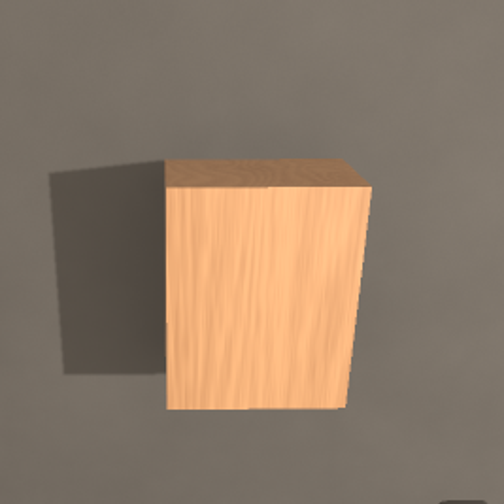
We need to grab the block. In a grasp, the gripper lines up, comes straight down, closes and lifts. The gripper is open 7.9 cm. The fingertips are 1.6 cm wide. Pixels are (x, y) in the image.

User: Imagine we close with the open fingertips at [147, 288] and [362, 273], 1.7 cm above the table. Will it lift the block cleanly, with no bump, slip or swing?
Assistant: Yes
